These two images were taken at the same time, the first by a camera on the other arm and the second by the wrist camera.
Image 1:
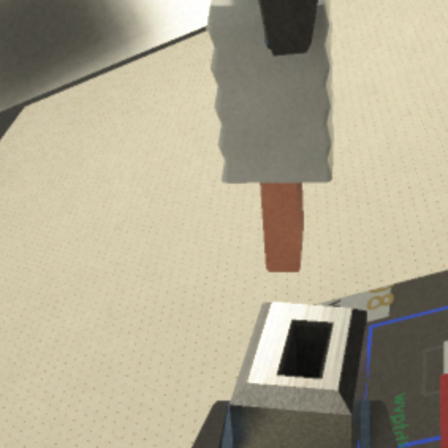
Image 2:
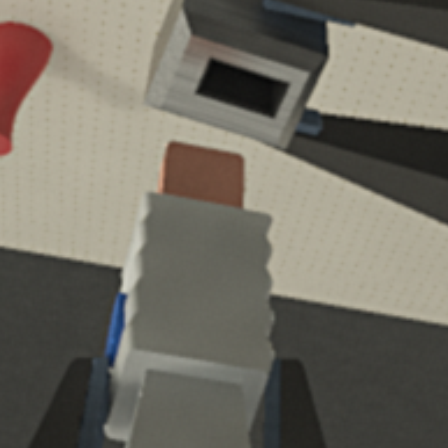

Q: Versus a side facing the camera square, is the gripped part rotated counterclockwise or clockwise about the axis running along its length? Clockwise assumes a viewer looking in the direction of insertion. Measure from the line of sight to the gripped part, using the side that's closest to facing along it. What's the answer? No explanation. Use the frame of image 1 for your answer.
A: clockwise
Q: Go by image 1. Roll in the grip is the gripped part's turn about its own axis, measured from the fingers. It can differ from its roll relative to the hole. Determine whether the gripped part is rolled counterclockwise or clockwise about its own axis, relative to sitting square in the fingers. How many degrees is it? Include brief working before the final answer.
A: Across its tip, its midline runs from [271, 252] to [300, 252]
Square in the fingers, that would run from [271, 255] to [300, 250]
So it's rolled about 14° clockwise
Answer: 14° clockwise
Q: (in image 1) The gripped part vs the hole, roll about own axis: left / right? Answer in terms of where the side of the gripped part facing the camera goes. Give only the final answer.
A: right
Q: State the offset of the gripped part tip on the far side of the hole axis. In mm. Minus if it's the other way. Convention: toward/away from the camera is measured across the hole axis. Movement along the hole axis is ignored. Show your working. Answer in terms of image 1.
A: Image 1: tip at [286, 252], hole at [306, 347]
Image 2: tip at [202, 159], hole at [242, 88]
Let g be the gap along the axis, d the offset away from image 1's camera, and s the offset to the right in image 1
s ≈ -2.5 mm
In image 1 it looks 14.6 mm out along the axis: 0.74 g + 0.68 d + 0.01 s = 14.6
In image 2 it looks -5.2 mm across the axis (right is positive): -0.99 d + 0.11 s = -5.2
Solving: g = 15.2 mm, d = 5.0 mm
Answer: 5.0
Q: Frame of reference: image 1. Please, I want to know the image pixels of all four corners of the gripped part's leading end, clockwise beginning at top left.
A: [274, 234], [302, 234], [298, 272], [268, 272]
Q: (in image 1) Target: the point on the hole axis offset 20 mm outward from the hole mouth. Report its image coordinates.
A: [302, 246]
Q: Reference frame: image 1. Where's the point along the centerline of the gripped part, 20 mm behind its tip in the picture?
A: [280, 142]
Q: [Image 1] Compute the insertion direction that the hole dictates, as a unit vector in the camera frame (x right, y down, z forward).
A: [0.00, 0.88, 0.48]
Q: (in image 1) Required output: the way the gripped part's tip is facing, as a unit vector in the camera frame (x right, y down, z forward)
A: [0.00, 0.87, 0.49]
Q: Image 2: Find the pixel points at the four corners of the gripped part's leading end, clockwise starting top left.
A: [172, 140], [239, 153], [232, 178], [165, 165]
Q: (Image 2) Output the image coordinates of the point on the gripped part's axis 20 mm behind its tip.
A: [195, 256]
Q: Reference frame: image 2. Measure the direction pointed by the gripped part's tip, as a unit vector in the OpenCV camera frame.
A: [-0.02, -0.48, 0.88]
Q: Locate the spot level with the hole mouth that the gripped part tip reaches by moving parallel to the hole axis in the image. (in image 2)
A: [208, 97]
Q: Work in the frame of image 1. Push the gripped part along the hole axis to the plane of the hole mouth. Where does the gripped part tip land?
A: [289, 328]
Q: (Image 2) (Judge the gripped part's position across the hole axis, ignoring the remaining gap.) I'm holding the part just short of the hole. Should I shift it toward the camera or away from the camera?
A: I should shift it toward the camera.
